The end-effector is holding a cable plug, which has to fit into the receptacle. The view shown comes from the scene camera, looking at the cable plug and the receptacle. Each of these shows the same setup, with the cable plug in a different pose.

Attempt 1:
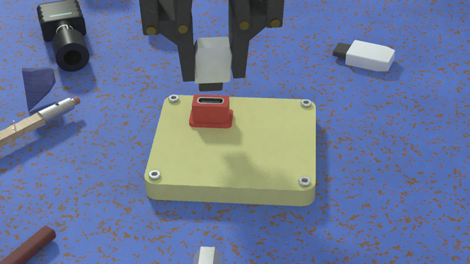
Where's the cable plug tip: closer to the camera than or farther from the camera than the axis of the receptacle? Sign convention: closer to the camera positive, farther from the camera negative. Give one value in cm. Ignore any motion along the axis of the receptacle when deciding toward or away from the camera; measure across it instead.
+0.1

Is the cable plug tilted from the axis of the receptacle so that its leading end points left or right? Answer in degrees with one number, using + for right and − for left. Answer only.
-4

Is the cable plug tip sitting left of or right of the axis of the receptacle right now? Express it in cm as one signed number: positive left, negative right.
0.0
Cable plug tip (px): (210, 88)
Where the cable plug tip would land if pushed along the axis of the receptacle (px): (211, 102)
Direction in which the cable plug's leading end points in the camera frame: [-0.06, 0.58, 0.81]

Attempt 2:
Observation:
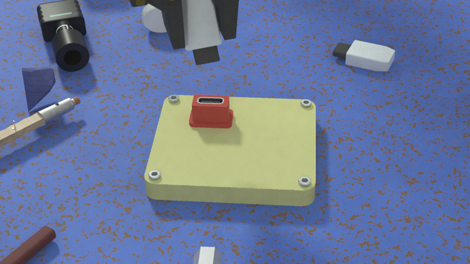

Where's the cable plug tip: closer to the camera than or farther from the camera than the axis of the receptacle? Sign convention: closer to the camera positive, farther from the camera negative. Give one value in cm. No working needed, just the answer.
+0.4

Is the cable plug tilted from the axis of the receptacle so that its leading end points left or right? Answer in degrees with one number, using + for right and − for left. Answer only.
+10

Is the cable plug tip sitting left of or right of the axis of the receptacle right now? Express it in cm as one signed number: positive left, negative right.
+0.1
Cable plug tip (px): (207, 62)
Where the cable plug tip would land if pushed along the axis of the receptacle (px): (209, 105)
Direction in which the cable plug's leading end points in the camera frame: [0.19, 0.88, 0.44]

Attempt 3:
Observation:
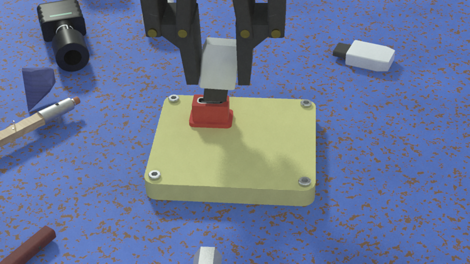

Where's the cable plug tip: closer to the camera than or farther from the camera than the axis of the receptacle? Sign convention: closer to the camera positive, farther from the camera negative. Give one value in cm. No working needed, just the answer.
+0.1

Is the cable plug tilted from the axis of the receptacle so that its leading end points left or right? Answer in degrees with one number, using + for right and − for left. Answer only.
-8

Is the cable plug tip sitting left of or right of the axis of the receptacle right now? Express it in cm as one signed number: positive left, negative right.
-0.2
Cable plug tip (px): (214, 99)
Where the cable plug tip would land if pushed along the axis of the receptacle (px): (214, 101)
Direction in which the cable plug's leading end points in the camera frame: [-0.12, 0.79, 0.61]

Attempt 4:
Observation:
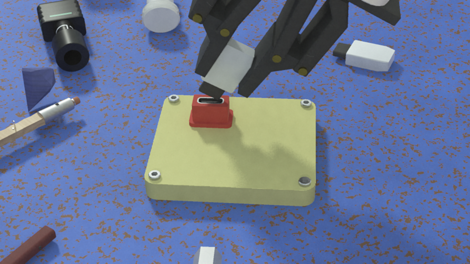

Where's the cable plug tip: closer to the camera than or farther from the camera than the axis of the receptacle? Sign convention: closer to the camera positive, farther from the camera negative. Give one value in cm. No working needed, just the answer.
-0.2

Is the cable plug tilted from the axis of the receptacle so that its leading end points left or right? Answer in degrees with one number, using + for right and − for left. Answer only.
-29

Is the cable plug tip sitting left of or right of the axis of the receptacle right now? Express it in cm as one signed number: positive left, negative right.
+0.1
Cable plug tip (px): (209, 93)
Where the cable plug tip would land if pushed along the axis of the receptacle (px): (209, 98)
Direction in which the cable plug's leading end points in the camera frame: [-0.47, 0.63, 0.62]

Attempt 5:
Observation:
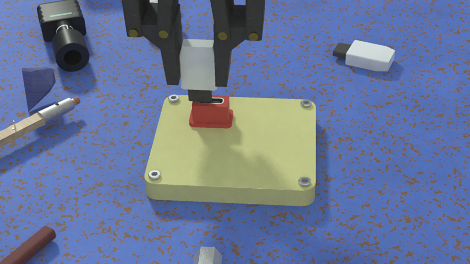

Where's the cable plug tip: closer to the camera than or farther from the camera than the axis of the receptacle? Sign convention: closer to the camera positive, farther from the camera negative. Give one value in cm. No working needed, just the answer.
-0.1

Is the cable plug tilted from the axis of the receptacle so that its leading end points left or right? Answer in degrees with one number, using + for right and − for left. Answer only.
0

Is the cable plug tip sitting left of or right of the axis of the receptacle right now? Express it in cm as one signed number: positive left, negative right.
+0.6
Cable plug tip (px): (200, 99)
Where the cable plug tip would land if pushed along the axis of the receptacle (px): (200, 100)
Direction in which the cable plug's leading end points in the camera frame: [0.00, 0.77, 0.64]

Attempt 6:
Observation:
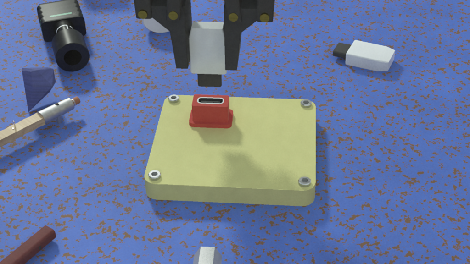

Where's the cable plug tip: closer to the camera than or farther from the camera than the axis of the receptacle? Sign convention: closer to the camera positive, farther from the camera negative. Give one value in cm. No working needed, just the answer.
0.0

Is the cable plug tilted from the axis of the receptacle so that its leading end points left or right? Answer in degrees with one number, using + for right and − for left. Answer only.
0

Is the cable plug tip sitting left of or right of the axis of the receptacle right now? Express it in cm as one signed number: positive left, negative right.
0.0
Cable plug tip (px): (209, 84)
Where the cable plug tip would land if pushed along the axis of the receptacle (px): (210, 100)
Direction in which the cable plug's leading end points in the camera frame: [0.01, 0.79, 0.61]

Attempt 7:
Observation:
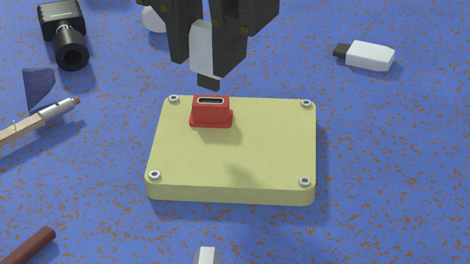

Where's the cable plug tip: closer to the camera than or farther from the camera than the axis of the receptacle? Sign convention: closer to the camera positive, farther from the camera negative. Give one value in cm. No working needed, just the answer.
+0.7

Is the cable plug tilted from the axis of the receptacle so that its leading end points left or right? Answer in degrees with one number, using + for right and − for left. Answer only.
-2

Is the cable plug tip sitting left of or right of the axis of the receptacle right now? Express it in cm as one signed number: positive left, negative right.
+0.1
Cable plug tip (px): (208, 87)
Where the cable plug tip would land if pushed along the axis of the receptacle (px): (209, 108)
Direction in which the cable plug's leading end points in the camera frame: [-0.02, 0.80, 0.59]

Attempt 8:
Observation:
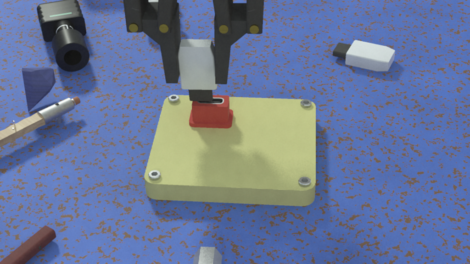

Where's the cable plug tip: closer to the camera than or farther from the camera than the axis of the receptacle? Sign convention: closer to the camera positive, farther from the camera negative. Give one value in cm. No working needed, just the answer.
-0.1

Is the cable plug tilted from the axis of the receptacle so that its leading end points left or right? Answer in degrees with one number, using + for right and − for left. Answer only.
+2

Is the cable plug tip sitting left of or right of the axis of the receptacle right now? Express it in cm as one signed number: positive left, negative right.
+0.5
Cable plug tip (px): (201, 99)
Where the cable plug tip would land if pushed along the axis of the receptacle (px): (201, 99)
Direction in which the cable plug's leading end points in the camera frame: [0.05, 0.77, 0.64]
